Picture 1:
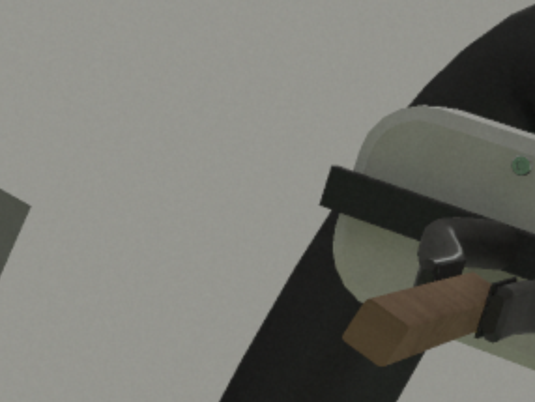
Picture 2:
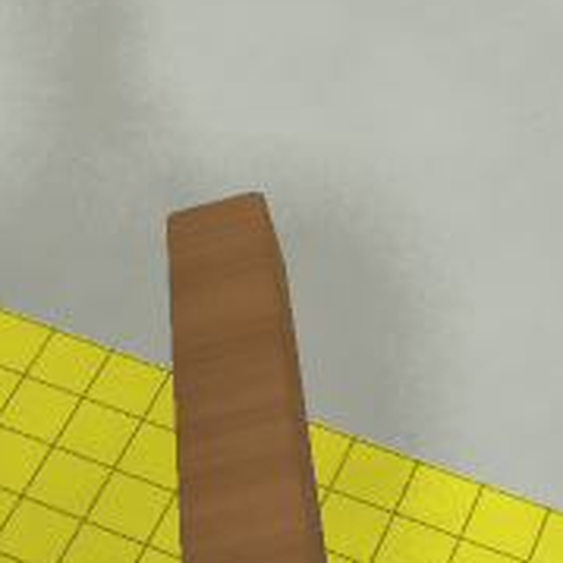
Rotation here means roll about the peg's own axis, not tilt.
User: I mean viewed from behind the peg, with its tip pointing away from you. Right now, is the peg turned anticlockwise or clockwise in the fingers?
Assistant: Anticlockwise

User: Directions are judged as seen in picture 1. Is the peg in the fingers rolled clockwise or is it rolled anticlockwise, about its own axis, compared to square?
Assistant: Clockwise
